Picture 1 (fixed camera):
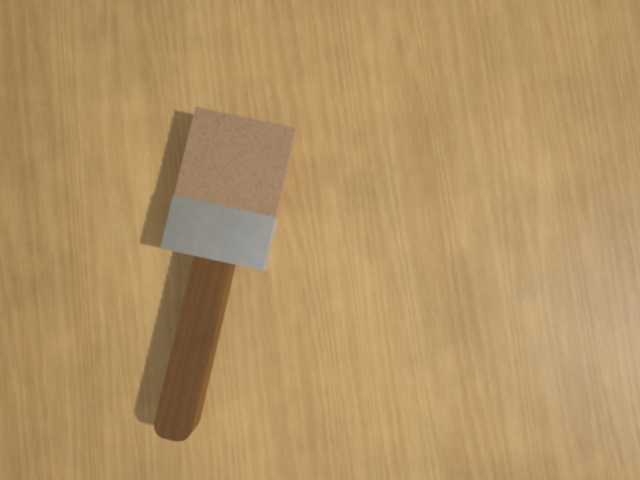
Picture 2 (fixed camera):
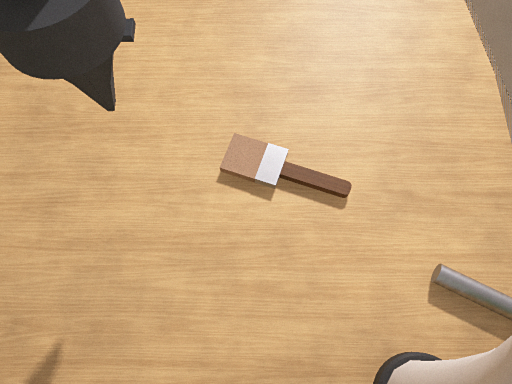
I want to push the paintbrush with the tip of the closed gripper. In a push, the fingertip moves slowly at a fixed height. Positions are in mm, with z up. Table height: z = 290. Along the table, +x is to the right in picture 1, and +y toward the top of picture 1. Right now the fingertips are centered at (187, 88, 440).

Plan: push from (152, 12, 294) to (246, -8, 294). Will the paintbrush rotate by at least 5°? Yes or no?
Yes
